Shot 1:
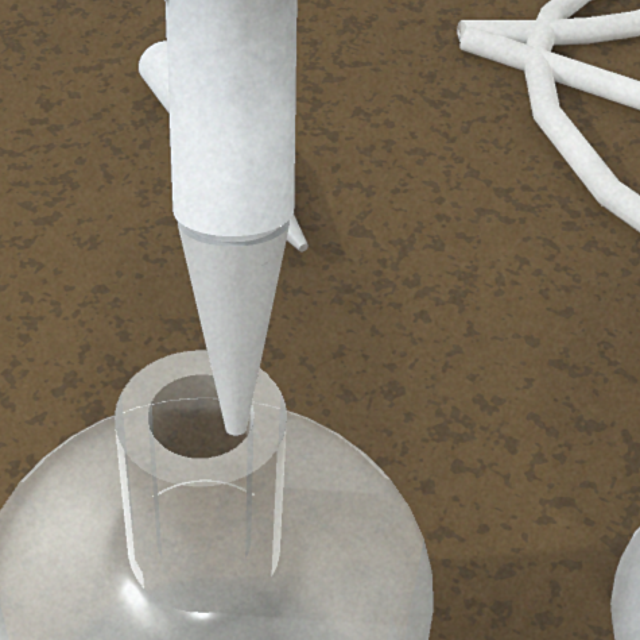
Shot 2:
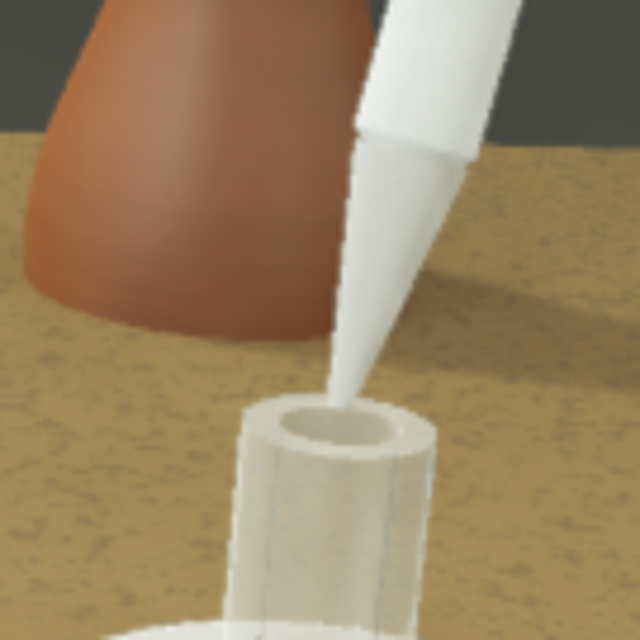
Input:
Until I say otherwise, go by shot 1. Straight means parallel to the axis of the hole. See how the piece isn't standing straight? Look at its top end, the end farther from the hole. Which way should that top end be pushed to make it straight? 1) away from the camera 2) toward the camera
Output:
2

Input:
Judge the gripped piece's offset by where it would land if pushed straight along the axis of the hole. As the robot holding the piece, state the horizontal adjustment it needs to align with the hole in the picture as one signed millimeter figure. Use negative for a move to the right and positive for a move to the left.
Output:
+3.0 mm

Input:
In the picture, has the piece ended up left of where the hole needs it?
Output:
No

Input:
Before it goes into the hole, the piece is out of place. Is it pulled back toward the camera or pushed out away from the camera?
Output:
Pulled back
